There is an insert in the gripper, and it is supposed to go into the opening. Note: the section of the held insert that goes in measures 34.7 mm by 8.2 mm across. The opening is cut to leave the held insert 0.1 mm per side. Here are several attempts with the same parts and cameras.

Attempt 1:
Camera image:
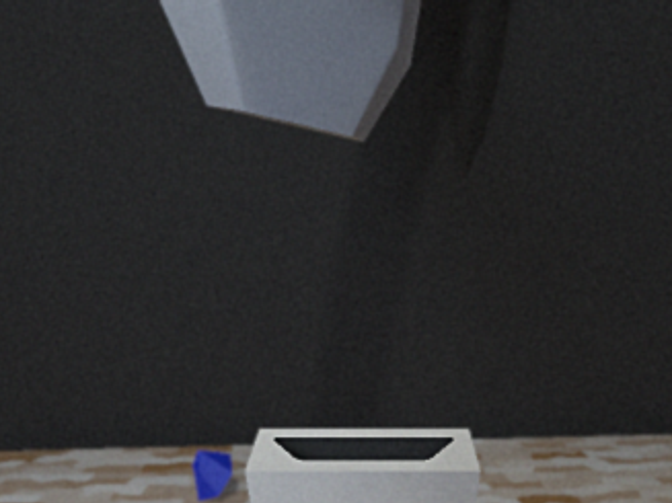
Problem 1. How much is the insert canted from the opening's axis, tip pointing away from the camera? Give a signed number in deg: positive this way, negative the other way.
-5.4
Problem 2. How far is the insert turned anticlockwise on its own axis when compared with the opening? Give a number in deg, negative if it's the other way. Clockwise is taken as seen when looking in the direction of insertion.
23.9
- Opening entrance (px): [363, 448]

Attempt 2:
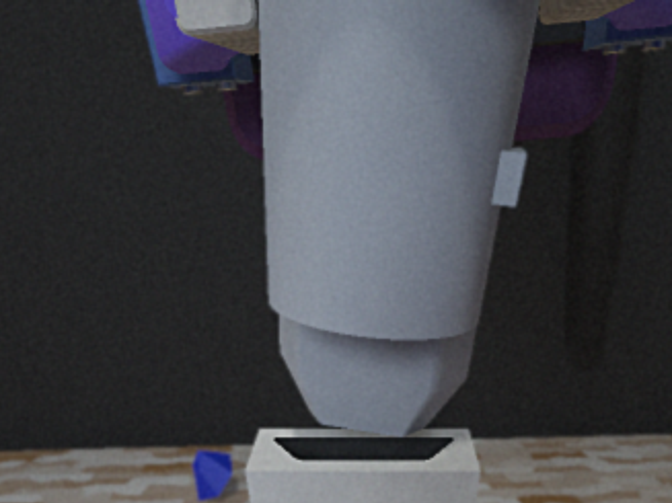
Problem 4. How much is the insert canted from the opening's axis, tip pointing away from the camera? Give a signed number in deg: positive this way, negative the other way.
0.5
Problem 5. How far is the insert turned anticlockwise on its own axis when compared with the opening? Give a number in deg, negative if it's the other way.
-10.0
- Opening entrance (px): [363, 448]

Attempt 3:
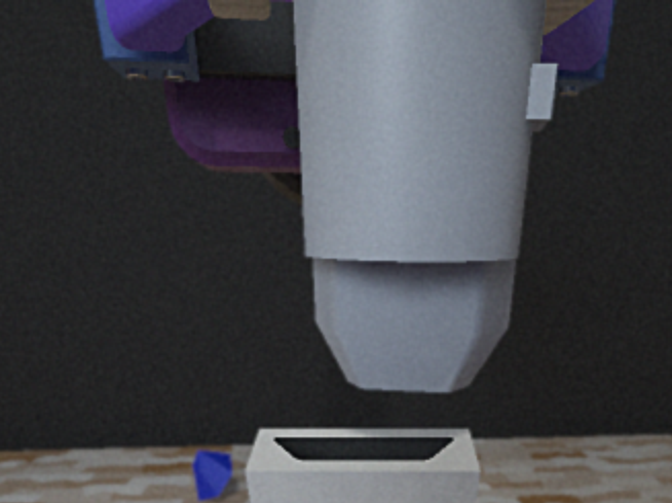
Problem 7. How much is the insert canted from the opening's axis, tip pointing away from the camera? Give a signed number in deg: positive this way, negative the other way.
-9.0
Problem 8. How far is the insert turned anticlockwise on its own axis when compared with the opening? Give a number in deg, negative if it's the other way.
-8.9
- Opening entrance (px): [363, 448]

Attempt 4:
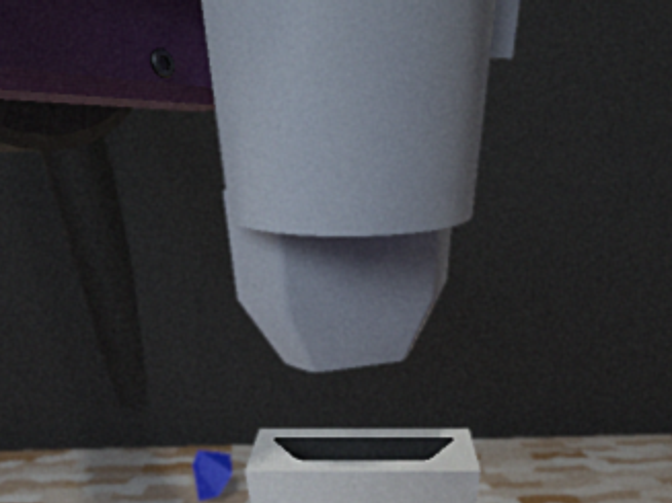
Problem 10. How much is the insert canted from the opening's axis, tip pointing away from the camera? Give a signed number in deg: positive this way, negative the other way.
1.2
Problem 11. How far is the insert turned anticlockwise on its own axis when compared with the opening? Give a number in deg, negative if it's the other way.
20.0
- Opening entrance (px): [363, 448]

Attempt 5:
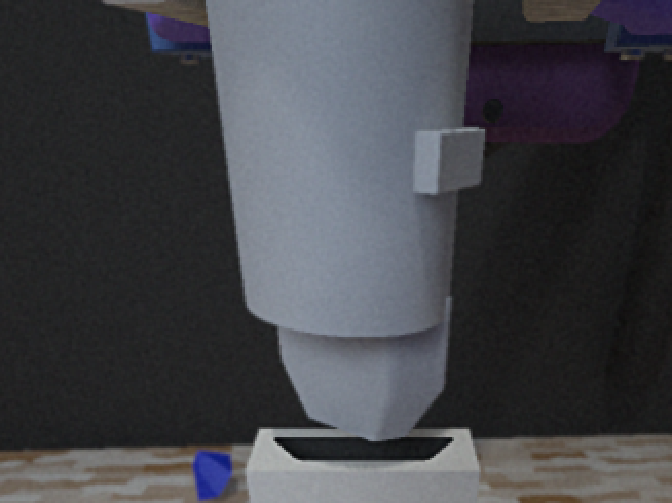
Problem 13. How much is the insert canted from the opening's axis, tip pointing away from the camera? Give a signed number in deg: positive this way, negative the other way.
0.5
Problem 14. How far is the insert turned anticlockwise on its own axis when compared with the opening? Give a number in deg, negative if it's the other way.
-36.4
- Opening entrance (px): [363, 448]
